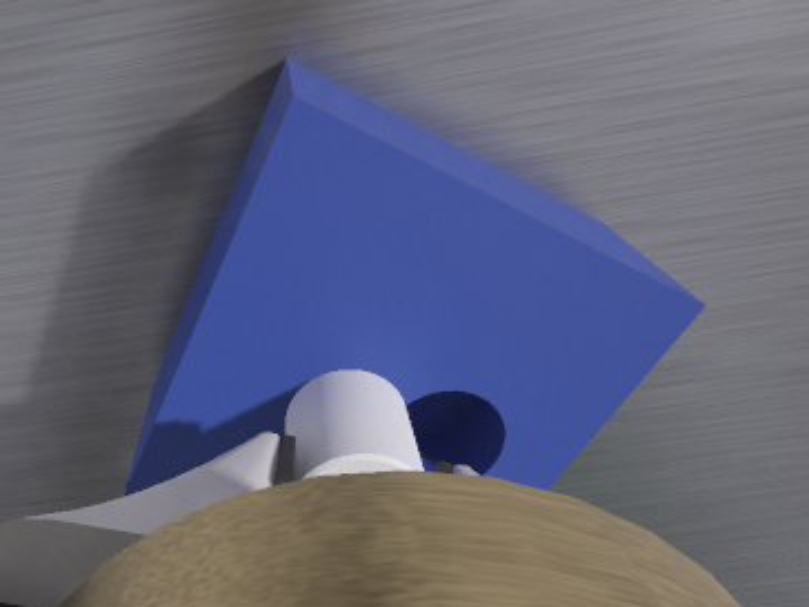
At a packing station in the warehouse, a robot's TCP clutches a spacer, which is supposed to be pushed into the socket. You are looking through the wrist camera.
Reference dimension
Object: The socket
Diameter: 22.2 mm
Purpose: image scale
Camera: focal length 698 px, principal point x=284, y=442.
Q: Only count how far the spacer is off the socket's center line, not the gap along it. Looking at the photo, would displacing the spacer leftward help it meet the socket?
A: No
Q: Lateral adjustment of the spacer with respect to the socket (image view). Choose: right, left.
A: Right
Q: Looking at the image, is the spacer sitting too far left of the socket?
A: Yes
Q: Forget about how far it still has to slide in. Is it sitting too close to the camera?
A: Yes
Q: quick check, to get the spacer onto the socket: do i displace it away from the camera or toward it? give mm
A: away from the camera, 9.8 mm
